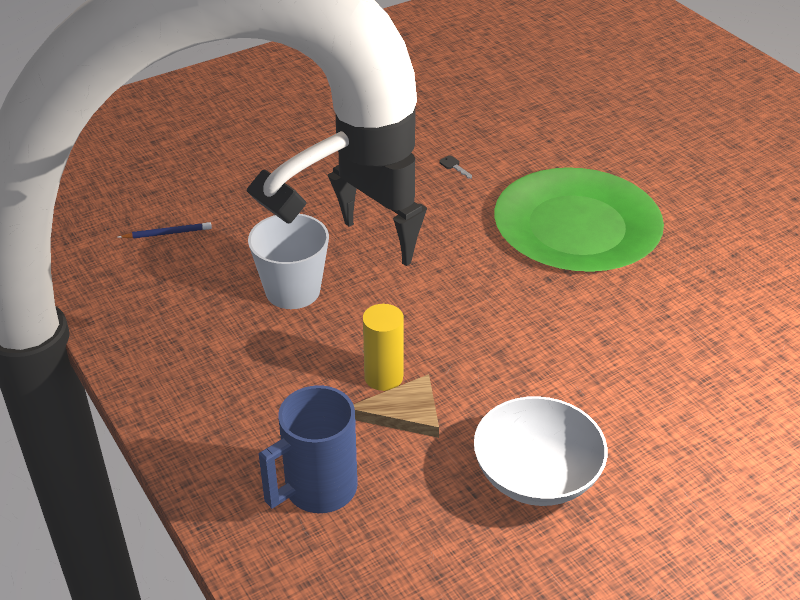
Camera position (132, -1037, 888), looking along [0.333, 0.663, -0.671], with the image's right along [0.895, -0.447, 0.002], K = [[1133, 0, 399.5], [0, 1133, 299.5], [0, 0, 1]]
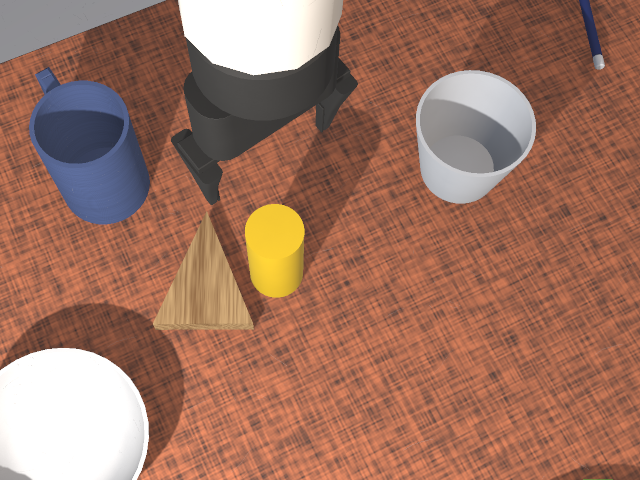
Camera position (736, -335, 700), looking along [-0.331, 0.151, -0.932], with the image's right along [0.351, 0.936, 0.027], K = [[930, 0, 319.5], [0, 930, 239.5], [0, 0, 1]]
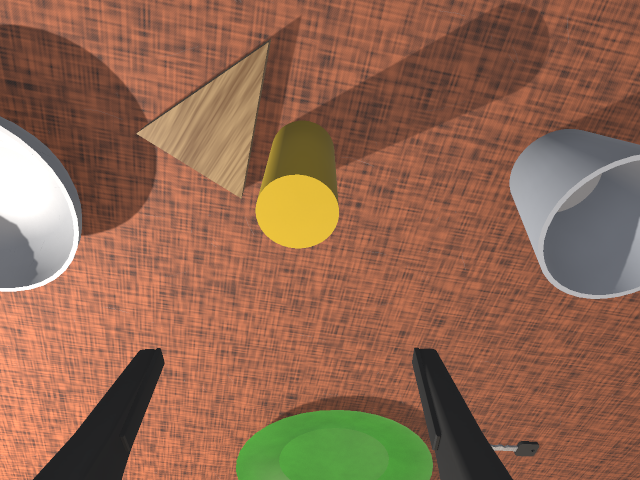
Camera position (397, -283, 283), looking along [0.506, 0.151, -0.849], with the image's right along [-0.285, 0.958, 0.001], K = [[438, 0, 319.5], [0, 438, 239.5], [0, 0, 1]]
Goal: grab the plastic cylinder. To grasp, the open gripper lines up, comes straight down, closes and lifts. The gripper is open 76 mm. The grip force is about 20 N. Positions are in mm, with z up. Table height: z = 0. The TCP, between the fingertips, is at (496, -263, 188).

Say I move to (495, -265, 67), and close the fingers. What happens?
It's held firmly, and lifts cleanly.

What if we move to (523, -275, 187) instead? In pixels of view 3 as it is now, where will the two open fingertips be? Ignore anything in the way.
(119, 399) and (346, 398)

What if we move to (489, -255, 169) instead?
(206, 304) and (433, 303)

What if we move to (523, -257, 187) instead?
(175, 412) and (399, 411)

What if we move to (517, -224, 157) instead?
(279, 352) and (468, 352)

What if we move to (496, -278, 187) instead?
(114, 342) and (366, 342)

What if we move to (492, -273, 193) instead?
(124, 353) and (388, 352)

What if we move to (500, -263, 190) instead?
(160, 368) and (408, 368)
